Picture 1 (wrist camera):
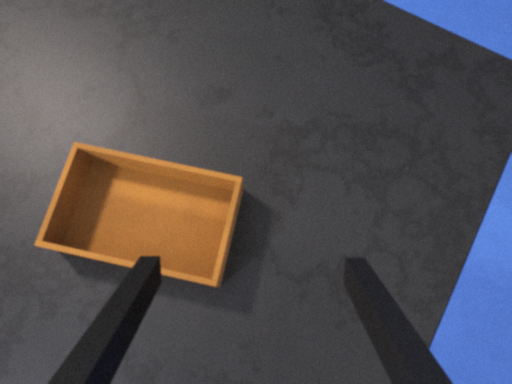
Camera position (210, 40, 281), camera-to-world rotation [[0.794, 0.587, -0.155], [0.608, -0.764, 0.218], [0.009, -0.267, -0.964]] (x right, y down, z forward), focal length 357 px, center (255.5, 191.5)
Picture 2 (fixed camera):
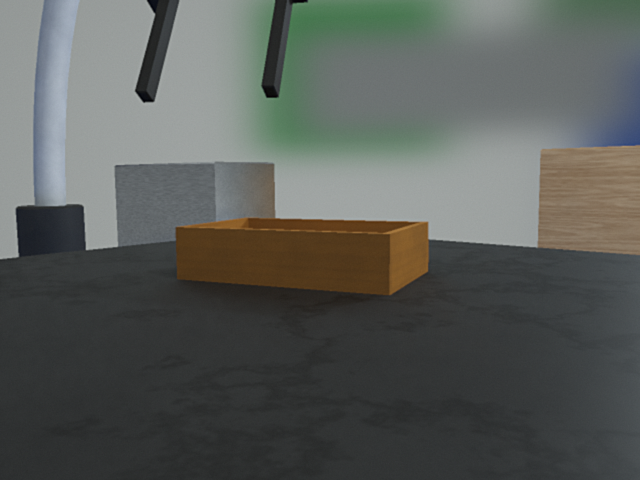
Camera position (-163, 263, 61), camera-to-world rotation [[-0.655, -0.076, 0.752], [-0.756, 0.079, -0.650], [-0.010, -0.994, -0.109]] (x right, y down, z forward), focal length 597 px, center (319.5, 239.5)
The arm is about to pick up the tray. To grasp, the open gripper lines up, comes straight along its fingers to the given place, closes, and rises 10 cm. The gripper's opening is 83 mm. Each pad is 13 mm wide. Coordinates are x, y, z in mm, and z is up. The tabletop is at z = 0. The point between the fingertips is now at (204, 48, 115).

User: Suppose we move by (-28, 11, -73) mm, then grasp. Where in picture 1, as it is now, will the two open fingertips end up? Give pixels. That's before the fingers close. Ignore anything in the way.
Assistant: (167, 236) and (291, 237)

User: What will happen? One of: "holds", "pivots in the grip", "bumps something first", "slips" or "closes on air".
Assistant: closes on air
